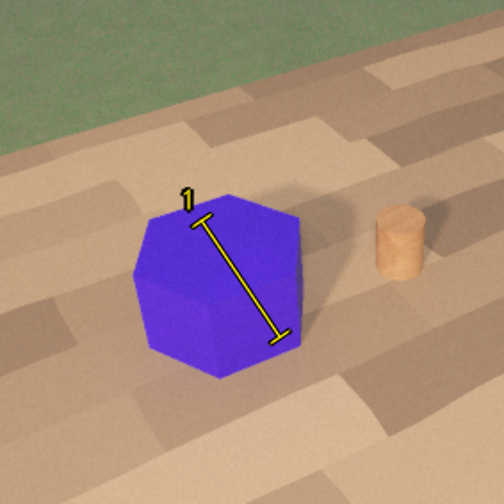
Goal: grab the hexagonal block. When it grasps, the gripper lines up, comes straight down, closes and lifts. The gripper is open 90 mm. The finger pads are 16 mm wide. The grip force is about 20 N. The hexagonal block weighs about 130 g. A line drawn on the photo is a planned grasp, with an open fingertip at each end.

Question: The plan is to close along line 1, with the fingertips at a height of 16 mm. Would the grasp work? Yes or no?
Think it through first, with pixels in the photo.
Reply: Open fingertips: [201, 220] and [279, 337]
Way in: clear.
The fingers overlap it by 25 mm from their tips.
Width at the pads: 64 mm
Once gripped, the pads press on it head-on.
Weight: about 130 g
Center of mass: [224, 282], 9 mm horizontally from the middle of where it's gripped
The pads can hold that.
Answer: Yes
